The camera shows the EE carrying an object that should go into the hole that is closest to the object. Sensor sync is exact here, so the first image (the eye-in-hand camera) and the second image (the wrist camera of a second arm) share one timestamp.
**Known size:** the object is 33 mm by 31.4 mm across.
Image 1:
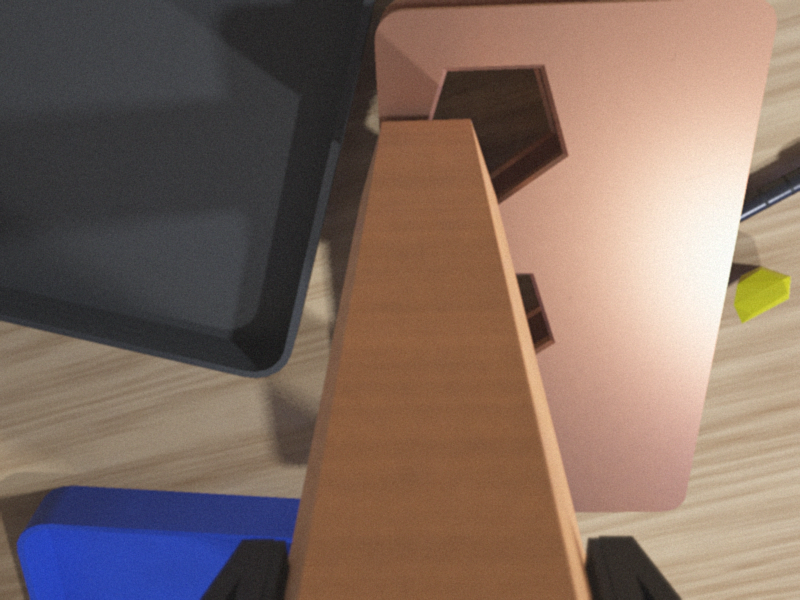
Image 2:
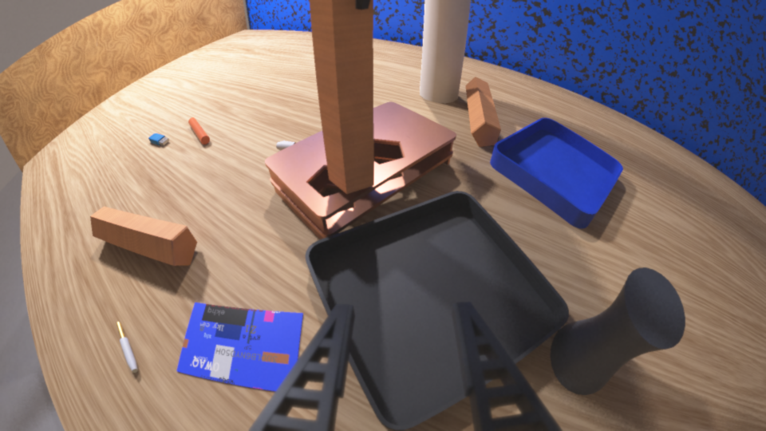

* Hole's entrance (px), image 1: (492, 133)
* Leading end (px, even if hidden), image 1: (427, 177)
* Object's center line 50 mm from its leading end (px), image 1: (429, 268)
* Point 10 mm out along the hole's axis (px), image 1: (496, 146)
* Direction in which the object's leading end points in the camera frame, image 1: [0.03, -0.48, 0.88]
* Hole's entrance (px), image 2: (331, 179)
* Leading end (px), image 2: (353, 178)
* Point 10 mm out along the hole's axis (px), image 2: (330, 169)
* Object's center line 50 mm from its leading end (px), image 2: (349, 117)
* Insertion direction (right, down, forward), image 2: [-0.02, 0.68, 0.73]
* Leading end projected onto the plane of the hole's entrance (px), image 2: (353, 184)
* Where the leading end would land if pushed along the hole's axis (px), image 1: (427, 169)

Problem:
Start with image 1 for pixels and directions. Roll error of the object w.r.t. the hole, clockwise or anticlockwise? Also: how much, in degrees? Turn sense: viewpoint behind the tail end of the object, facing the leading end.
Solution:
0.0 deg

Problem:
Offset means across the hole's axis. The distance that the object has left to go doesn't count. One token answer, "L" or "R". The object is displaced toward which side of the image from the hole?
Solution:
L

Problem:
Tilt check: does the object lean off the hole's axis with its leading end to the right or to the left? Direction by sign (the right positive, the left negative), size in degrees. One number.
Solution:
0.0

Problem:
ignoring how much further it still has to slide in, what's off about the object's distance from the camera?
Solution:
it's too far

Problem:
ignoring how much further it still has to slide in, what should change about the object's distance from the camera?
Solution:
make it closer

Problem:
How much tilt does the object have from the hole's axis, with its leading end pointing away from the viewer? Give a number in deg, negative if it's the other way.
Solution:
0.0

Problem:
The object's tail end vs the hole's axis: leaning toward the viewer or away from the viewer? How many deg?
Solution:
0.0 deg
